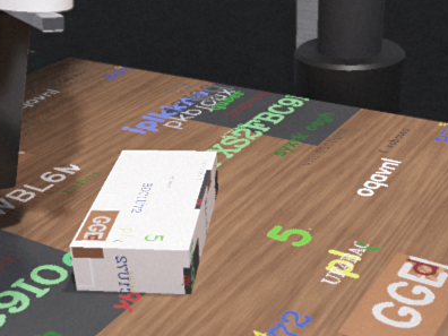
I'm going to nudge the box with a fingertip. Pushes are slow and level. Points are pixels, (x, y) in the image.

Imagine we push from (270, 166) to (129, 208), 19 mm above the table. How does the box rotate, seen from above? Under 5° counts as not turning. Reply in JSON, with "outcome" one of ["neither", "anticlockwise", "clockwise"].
{"outcome": "anticlockwise"}
